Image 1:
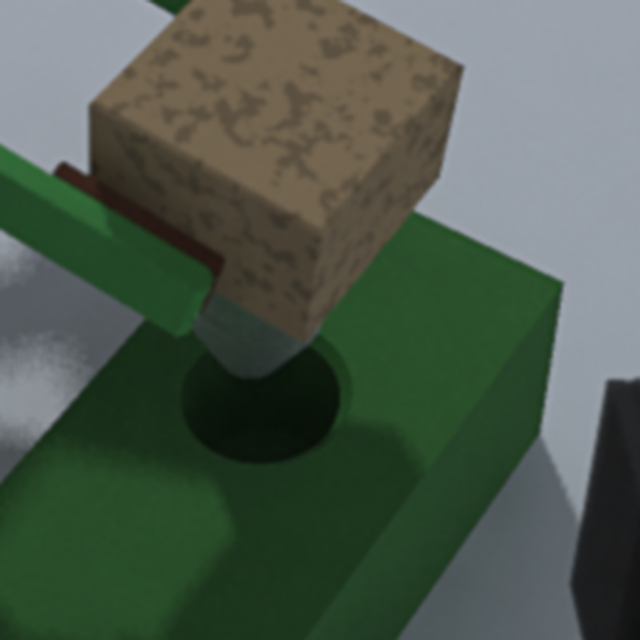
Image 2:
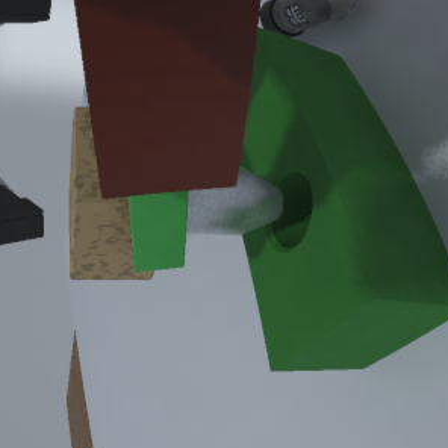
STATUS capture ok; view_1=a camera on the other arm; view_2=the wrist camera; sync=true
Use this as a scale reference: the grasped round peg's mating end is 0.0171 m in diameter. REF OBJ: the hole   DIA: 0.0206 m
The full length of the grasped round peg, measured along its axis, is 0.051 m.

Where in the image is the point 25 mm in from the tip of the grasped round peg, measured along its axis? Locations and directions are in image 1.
(263, 231)
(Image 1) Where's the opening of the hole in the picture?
(260, 390)
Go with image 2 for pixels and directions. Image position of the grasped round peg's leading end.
(275, 204)
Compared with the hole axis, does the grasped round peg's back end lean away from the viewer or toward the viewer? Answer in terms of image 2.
Away
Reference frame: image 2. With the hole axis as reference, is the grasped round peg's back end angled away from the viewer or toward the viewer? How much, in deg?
Away, 4 degrees
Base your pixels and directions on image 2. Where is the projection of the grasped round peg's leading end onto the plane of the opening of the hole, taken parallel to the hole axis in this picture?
(292, 207)
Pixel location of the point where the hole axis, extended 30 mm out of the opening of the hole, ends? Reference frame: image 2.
(181, 192)
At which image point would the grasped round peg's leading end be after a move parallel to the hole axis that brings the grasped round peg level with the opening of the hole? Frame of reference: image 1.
(250, 374)
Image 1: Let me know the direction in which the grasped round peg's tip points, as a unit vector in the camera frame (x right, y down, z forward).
[-0.09, 0.58, 0.81]
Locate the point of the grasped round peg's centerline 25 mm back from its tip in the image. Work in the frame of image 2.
(181, 197)
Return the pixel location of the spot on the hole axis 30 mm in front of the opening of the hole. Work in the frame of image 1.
(255, 239)
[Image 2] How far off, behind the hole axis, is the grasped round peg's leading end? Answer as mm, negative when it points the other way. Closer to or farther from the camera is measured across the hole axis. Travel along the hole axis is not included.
-3
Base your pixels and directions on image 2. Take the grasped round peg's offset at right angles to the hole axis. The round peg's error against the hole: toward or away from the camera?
Toward
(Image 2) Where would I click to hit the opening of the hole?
(286, 208)
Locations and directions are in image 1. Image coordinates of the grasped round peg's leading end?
(249, 350)
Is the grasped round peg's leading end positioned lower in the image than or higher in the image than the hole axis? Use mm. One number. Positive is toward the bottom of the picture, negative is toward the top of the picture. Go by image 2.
-1
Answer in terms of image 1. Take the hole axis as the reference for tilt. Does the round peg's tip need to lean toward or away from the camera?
It needs to lean toward the camera.
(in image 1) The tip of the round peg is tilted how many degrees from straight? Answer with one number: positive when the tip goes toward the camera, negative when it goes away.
-3°
